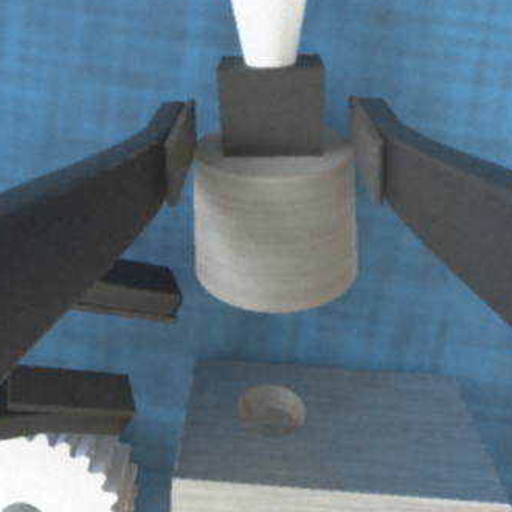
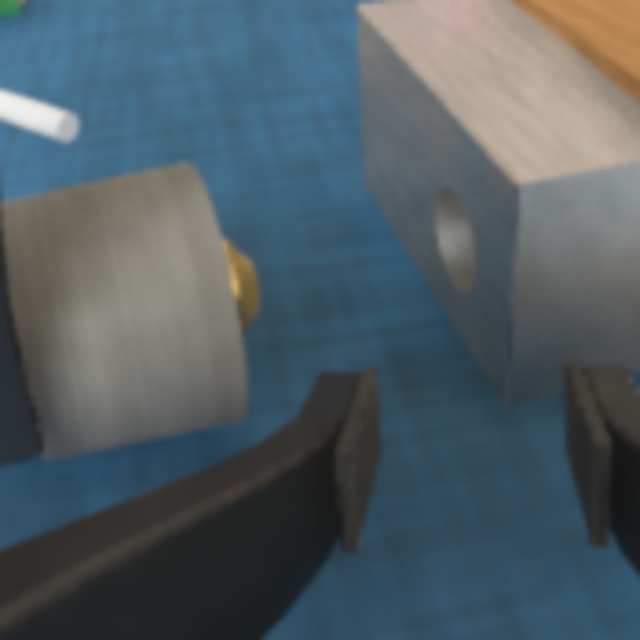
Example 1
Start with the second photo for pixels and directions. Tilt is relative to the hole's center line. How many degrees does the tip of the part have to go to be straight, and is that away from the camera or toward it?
4°, toward the camera
